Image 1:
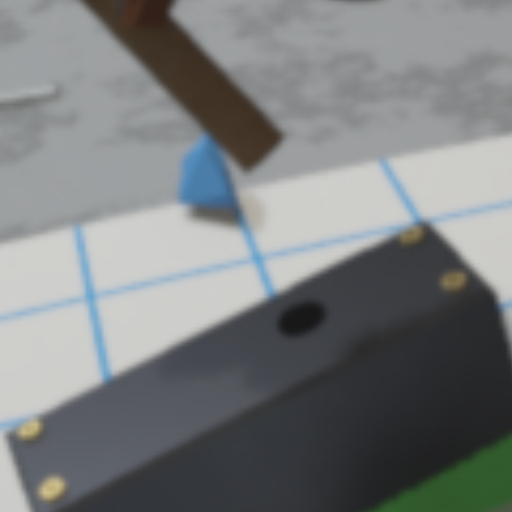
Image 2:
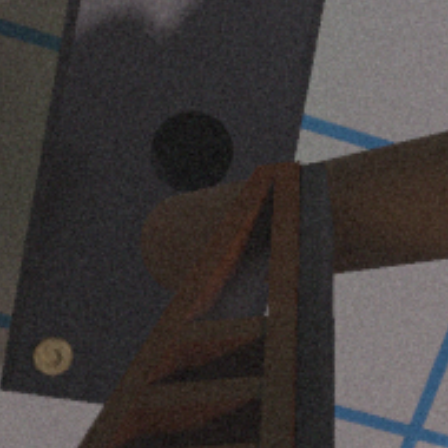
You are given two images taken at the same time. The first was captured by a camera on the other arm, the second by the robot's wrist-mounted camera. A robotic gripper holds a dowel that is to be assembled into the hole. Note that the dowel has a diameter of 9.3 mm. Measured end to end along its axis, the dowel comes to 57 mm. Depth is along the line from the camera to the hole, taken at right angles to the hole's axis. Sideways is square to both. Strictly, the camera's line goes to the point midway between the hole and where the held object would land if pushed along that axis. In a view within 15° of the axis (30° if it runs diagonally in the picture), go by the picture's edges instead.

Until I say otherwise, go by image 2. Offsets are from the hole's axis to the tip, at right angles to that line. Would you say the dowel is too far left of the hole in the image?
Yes

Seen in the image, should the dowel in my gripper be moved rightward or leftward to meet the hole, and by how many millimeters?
Rightward, 1.3 mm

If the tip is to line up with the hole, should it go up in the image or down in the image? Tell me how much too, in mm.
4.0 mm up

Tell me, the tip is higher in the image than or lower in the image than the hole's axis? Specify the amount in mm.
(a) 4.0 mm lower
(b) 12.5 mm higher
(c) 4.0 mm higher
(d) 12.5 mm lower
a

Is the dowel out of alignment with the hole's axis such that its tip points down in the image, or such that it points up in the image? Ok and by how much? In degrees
14 degrees down

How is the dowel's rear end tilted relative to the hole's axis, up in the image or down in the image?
Up

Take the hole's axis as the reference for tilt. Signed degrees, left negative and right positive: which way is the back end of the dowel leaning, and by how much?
+28°

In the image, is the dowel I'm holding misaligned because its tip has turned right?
No

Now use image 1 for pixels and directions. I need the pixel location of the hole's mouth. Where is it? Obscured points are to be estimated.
(301, 318)

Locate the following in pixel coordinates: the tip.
(265, 154)

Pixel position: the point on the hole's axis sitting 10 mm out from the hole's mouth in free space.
(285, 276)

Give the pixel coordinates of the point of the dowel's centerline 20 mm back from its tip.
(183, 68)

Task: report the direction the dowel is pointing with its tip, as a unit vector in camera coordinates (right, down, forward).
[0.63, 0.68, 0.37]

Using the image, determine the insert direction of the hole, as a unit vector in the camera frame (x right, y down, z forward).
[0.17, 0.72, 0.67]

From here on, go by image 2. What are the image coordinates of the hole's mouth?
(192, 151)

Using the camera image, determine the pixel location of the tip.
(184, 244)

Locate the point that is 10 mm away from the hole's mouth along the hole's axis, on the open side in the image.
(193, 164)

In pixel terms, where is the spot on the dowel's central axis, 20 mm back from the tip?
(299, 222)

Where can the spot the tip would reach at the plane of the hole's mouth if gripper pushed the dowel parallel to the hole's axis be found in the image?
(181, 186)

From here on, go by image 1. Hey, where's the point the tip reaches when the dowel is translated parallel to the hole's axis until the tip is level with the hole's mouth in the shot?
(322, 309)
